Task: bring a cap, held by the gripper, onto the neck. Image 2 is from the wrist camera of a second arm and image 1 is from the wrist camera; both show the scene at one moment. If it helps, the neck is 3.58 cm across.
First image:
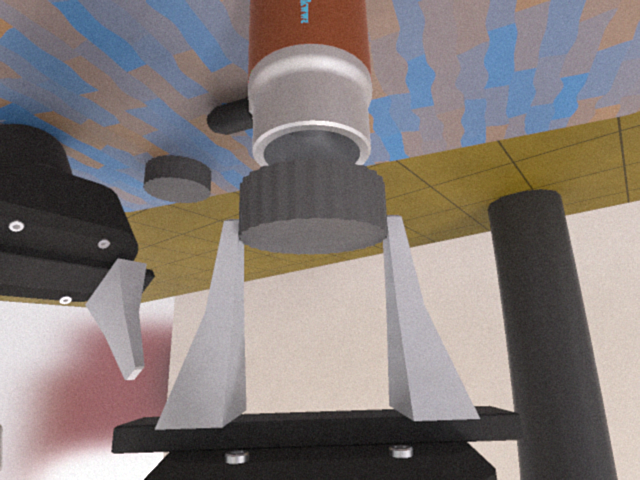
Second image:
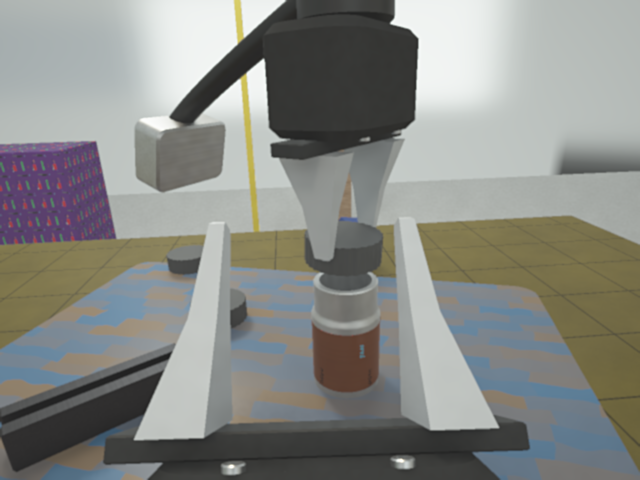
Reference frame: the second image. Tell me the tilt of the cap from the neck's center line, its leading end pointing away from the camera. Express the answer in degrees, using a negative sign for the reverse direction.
+2
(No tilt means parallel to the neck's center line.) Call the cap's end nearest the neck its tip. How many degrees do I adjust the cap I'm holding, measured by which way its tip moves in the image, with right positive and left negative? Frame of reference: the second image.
2°
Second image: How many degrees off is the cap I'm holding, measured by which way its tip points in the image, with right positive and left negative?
-2°
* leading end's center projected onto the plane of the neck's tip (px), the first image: (311, 153)
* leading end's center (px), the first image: (312, 189)
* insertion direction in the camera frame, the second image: [0.03, 0.94, 0.35]
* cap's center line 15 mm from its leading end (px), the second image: (343, 233)
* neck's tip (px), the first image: (312, 156)
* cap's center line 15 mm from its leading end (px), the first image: (313, 239)
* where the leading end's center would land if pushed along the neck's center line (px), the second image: (343, 278)
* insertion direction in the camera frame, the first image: [-0.03, -0.96, 0.29]
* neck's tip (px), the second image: (345, 279)
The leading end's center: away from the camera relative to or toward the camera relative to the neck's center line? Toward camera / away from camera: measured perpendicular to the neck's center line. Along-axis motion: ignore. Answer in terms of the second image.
away
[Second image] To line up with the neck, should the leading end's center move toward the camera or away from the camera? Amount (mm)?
toward, 1 mm
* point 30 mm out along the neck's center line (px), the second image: (345, 227)
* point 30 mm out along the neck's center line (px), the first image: (314, 251)
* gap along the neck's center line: 12 mm
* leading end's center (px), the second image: (342, 259)
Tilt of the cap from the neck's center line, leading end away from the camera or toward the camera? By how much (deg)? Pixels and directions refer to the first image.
toward, 3°
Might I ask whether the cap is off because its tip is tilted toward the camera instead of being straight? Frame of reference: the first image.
Yes
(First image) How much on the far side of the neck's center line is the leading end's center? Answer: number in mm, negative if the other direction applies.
-2
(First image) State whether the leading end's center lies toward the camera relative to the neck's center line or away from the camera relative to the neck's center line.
toward
